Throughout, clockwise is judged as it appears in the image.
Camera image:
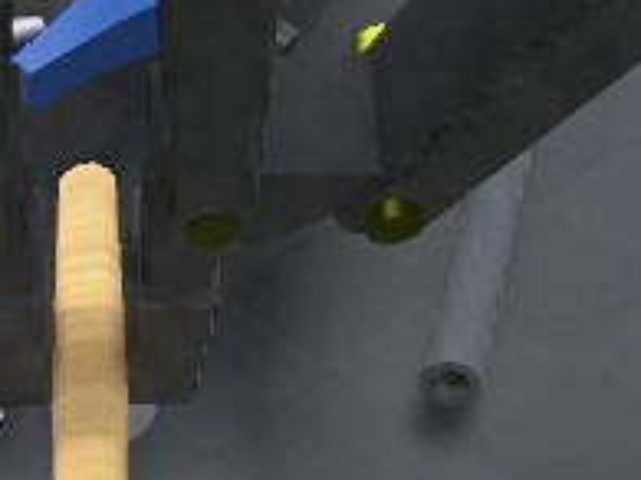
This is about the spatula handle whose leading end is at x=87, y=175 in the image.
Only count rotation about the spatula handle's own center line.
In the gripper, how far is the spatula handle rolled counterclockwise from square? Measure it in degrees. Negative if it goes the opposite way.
7.5
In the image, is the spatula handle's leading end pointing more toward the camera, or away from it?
Away
